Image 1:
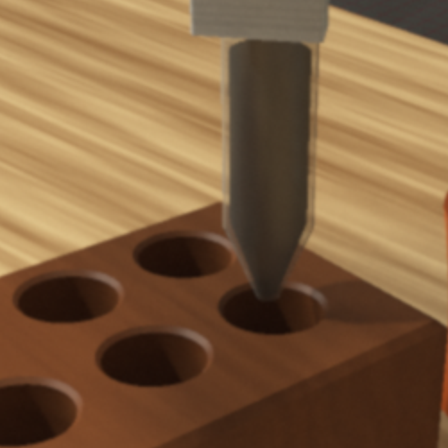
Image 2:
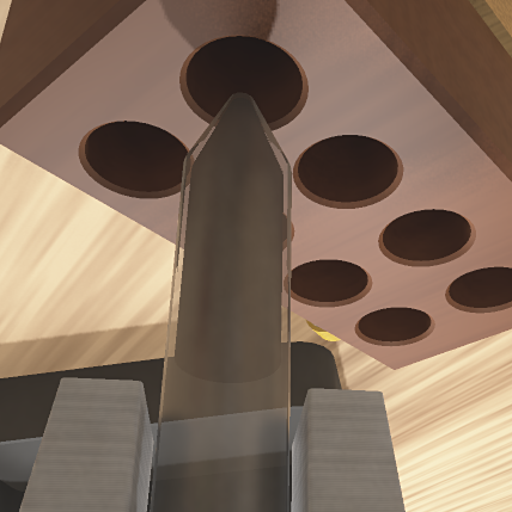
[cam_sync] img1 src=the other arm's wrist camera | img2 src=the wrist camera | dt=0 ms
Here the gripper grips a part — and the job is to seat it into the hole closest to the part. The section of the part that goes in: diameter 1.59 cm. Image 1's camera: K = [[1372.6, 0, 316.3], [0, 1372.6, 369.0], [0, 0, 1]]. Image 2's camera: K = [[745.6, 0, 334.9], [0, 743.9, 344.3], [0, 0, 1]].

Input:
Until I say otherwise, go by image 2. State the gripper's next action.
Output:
Shift the part 1 mm to the near side. Then guide it straight in.
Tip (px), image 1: (267, 295)
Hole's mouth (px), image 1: (273, 306)
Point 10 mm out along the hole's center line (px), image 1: (273, 257)
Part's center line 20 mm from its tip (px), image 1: (268, 194)
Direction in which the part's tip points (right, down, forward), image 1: [-0.03, 0.84, 0.53]
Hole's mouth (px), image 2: (244, 88)
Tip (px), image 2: (241, 102)
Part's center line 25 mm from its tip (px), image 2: (234, 232)
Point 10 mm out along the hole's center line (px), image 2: (242, 136)
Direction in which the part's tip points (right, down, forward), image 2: [-0.02, -0.88, 0.47]
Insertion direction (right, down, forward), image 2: [-0.02, -0.88, 0.47]
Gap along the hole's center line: 2 mm
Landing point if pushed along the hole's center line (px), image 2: (242, 93)
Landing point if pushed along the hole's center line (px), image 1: (267, 305)
